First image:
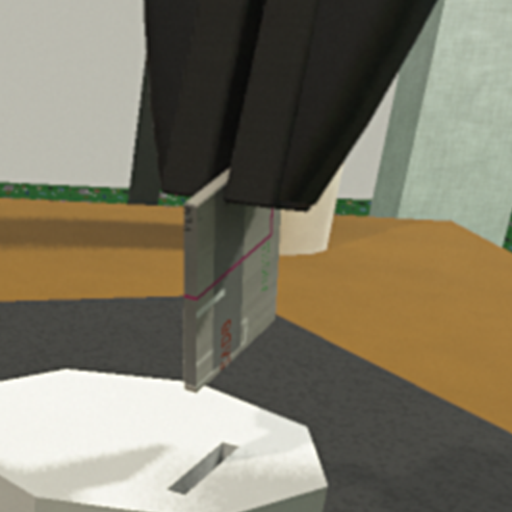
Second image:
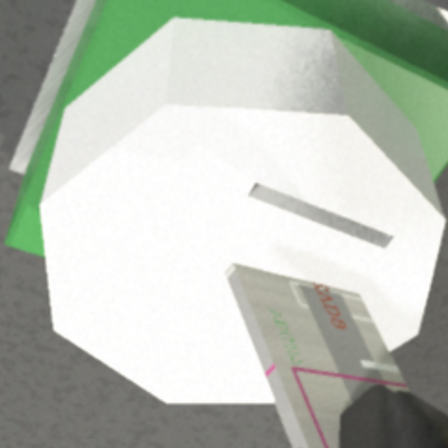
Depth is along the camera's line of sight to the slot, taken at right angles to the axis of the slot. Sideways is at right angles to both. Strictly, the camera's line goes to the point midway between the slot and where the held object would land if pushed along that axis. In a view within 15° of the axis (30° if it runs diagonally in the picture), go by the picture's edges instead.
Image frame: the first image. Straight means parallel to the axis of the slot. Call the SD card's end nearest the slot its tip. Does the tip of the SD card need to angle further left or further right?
Further left
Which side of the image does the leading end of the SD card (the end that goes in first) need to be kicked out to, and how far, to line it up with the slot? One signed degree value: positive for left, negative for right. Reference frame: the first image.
6°
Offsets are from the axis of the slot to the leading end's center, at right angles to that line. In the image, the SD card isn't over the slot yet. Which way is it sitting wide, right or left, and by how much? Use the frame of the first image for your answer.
Right, 1.1 mm
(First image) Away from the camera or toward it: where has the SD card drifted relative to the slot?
Away from it
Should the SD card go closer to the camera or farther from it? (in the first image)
Closer
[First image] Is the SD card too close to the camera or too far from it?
Too far
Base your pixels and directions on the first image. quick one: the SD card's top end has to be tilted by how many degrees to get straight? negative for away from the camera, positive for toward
-18°
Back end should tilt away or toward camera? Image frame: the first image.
away
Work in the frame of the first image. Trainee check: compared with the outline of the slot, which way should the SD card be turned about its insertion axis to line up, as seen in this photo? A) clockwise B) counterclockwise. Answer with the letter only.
B
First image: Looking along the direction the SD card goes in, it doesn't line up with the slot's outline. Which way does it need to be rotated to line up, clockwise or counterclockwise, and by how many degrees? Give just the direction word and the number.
counterclockwise 9
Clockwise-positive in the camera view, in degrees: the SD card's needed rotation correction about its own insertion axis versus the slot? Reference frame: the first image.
-9°
